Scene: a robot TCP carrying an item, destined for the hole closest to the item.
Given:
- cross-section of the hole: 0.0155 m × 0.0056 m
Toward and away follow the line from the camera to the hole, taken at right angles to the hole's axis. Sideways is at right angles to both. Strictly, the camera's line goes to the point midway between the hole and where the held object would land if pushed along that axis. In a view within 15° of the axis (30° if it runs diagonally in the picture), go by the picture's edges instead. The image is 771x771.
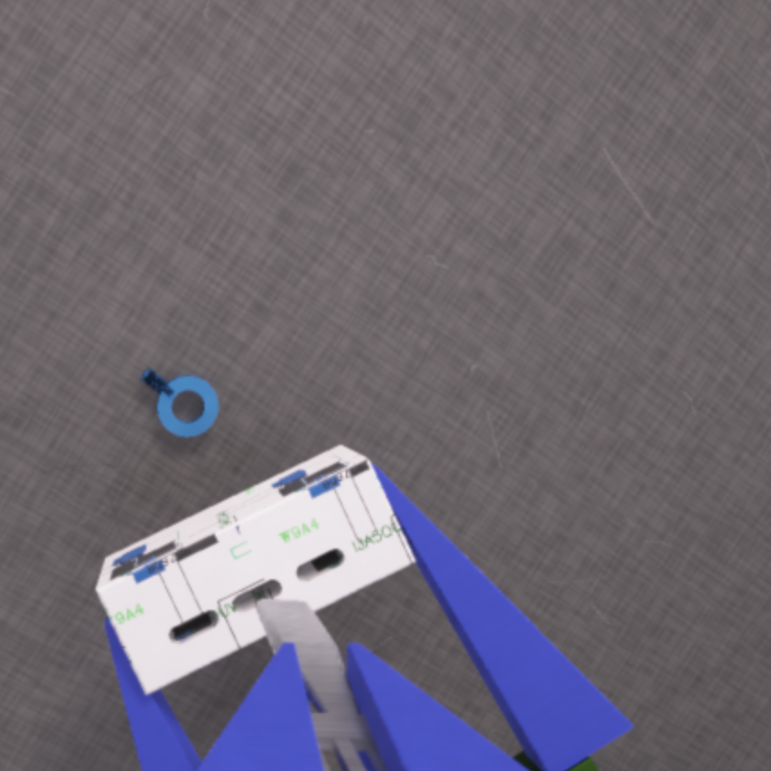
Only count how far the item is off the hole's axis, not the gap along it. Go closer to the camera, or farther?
Farther.
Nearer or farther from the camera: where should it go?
farther
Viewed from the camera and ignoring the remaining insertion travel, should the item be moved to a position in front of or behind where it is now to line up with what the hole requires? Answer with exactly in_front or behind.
behind
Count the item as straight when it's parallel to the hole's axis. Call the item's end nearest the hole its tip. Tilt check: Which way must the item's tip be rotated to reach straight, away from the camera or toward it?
The tip must be rotated 2.6° toward the camera.
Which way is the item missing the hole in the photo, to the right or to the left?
It's missing it to the right.
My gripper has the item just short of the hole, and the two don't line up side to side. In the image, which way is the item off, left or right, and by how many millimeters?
Right, 5 mm
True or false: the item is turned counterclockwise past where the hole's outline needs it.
False
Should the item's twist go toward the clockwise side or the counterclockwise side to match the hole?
counterclockwise
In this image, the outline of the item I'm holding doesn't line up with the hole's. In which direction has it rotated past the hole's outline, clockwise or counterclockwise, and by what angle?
Clockwise, 29.0°.
